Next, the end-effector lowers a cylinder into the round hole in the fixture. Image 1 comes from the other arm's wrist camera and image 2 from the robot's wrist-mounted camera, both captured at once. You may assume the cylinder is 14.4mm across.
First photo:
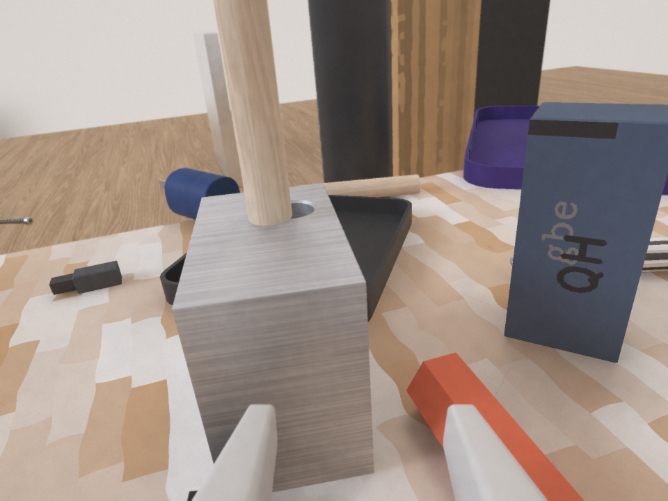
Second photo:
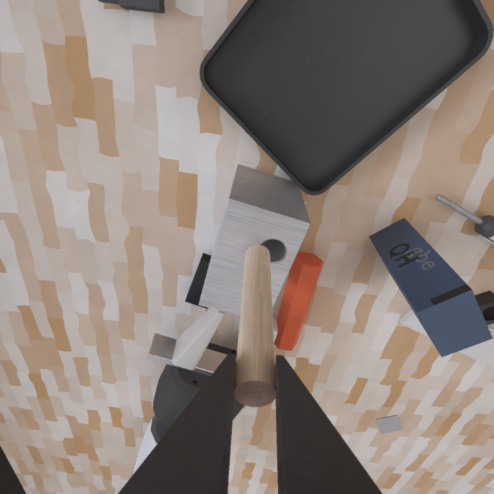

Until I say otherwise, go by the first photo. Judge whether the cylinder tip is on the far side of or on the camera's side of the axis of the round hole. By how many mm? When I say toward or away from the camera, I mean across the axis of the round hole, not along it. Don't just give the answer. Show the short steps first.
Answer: The first photo: tip at (270, 216), round hole at (291, 209)
The second photo: tip at (257, 255), round hole at (272, 251)
Let g be the gap along the axis, d the offset away from the first photo's camera, and s the offset to the right in the first photo
s ≈ -7.3 mm
In the first photo it looks -1.8 mm out along the axis: 0.93 g + 0.37 d + 0.01 s = -1.8
In the second photo it looks 1.6 mm out along the axis: 0.51 g - 0.8 d + 0.33 s = 1.6
Solving: g = 0.1 mm, d = -4.9 mm
So: 4.9 mm to the camera's side
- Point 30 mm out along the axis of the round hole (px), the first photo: (281, 119)
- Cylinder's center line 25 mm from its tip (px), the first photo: (260, 141)
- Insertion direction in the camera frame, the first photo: [0.07, 0.89, 0.45]
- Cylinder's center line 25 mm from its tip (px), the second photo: (257, 280)
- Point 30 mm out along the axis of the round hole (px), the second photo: (274, 282)
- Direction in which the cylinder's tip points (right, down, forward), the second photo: [0.04, -0.52, 0.85]
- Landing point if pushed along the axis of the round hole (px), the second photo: (257, 255)
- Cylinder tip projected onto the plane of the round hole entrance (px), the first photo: (270, 217)
